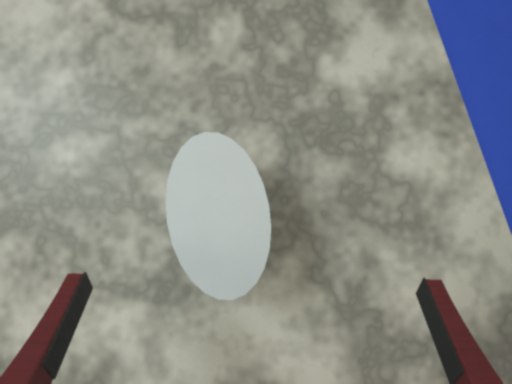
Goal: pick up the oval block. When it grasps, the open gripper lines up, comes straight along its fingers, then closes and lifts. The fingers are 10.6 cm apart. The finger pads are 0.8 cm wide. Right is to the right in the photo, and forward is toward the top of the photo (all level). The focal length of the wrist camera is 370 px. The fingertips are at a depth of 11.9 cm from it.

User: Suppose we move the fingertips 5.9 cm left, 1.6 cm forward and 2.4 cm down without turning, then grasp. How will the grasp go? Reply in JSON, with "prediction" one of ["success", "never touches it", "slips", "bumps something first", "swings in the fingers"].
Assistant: {"prediction": "bumps something first"}

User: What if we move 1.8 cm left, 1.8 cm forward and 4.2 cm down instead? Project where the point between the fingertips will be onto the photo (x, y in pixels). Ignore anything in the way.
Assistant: (213, 227)

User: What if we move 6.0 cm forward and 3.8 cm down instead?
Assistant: (254, 131)
